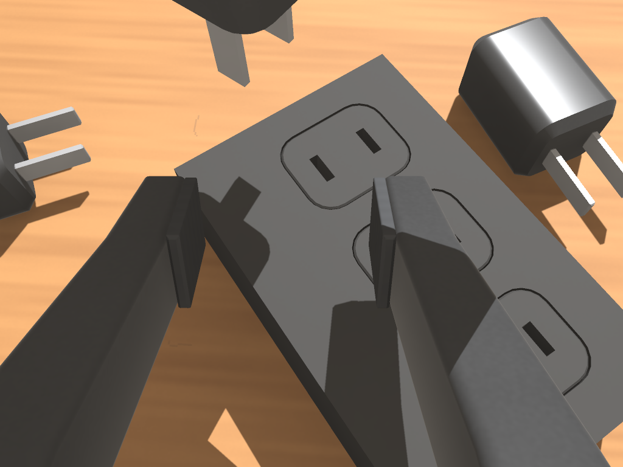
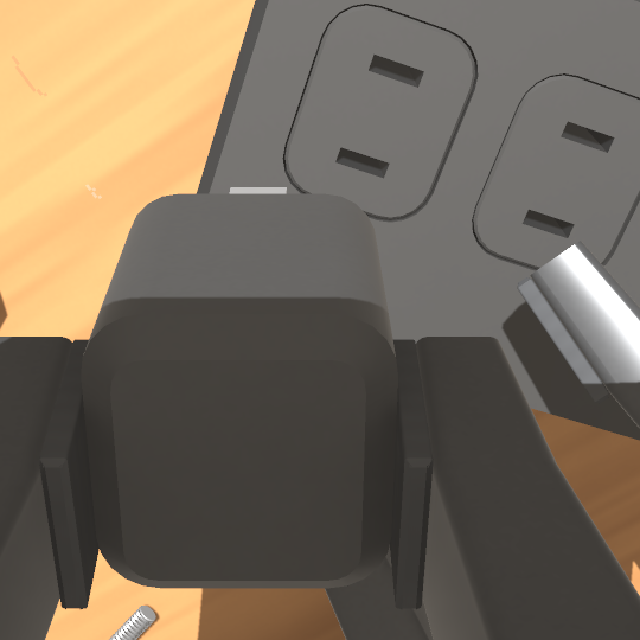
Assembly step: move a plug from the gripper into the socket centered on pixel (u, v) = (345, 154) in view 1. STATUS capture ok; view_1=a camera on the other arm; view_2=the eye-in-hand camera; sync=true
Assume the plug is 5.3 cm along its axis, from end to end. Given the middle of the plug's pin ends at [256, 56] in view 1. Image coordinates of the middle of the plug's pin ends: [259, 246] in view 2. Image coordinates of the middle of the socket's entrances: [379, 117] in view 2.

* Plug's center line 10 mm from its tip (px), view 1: [250, 13]
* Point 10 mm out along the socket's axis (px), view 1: [347, 128]
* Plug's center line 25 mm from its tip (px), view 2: [252, 333]
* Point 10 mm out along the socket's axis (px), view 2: [386, 138]
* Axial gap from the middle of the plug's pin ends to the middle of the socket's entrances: 28 mm
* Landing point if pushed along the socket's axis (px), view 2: [258, 175]
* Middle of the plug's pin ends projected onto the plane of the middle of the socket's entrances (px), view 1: [268, 140]
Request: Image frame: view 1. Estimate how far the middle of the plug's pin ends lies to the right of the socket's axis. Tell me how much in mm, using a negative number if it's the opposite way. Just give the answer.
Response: -17
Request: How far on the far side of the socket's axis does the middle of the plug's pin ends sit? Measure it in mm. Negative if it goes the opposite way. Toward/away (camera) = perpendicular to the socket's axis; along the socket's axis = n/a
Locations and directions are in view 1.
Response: +4
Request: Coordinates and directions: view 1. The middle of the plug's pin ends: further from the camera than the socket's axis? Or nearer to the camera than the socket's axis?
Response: Further
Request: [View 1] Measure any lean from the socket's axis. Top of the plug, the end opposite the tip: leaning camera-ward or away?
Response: Away
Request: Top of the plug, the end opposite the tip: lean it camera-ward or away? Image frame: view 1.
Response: Camera-ward
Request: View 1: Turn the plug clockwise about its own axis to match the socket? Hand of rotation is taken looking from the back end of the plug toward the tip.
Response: Yes
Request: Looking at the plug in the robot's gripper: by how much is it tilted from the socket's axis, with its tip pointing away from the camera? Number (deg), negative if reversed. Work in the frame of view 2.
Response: +1
